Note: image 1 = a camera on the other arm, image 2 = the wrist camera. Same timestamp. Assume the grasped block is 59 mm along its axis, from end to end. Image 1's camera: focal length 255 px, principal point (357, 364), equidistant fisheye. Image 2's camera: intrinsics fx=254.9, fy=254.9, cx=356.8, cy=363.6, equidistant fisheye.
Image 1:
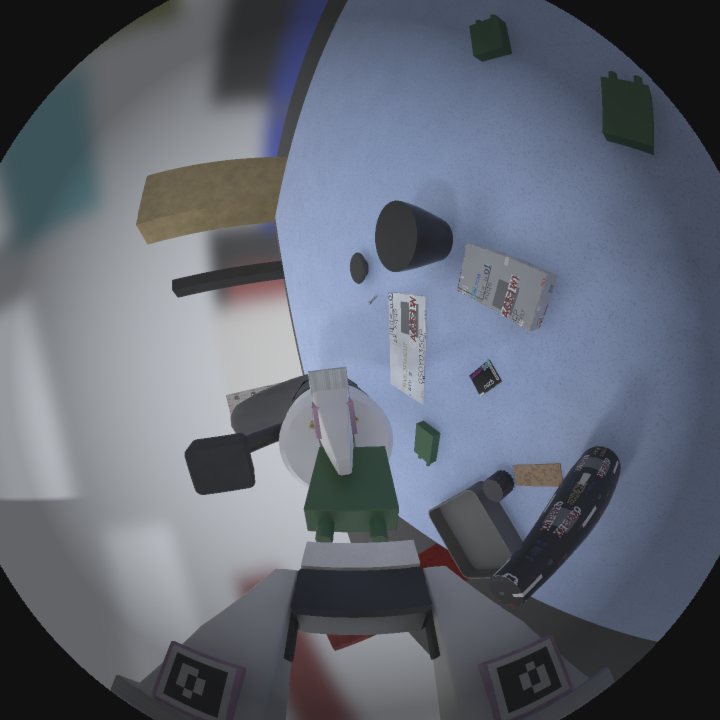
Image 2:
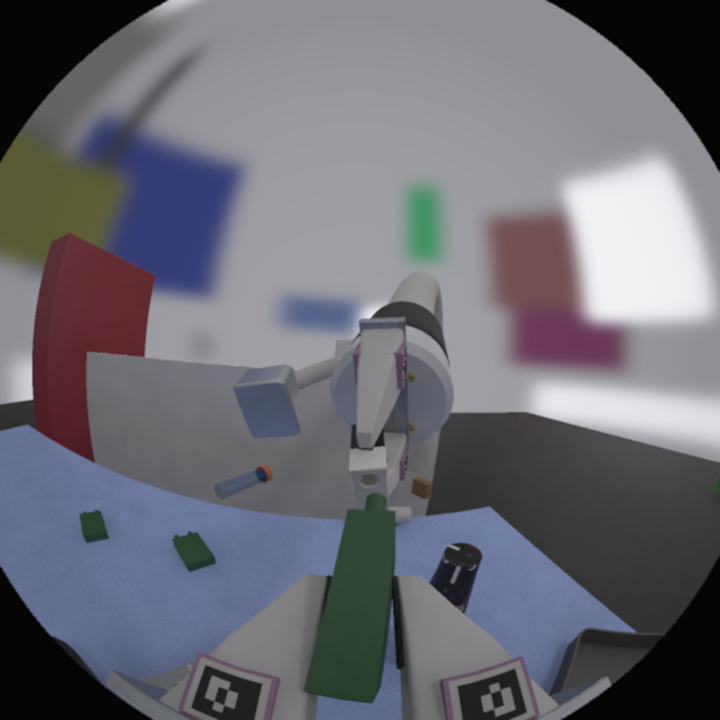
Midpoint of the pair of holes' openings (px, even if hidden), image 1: (360, 555)
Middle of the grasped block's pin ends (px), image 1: (351, 541)
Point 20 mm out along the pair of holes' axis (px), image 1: (359, 519)
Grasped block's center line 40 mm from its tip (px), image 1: (352, 477)
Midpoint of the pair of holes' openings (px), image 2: (371, 496)
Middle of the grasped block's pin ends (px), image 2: (378, 513)
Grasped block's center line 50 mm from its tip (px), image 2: (356, 661)
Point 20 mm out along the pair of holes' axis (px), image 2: (372, 543)
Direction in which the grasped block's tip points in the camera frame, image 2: [0.15, -0.41, 0.90]
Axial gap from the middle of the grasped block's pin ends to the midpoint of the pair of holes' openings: 0.0097 m
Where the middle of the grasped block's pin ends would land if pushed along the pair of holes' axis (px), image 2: (377, 491)
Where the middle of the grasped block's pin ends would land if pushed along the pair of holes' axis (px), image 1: (350, 560)

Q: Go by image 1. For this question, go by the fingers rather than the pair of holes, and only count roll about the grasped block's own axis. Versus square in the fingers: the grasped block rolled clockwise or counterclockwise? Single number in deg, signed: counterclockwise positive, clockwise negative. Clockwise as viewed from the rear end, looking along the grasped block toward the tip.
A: 6

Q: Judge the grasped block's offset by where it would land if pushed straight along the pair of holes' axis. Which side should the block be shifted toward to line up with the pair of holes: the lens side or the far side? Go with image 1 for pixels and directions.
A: the lens side

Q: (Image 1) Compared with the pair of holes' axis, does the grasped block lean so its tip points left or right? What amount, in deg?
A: Right, 1 degree

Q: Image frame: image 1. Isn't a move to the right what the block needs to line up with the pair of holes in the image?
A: Yes

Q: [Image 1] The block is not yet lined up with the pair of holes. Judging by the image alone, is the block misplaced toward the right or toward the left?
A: Toward the left

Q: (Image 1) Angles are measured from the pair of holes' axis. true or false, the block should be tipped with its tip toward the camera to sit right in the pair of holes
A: true

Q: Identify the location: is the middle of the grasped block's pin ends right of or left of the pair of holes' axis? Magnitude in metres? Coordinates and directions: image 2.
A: Right, 0.0021 m

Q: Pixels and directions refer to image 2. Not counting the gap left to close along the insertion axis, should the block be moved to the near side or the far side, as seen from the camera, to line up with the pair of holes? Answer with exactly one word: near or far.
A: far
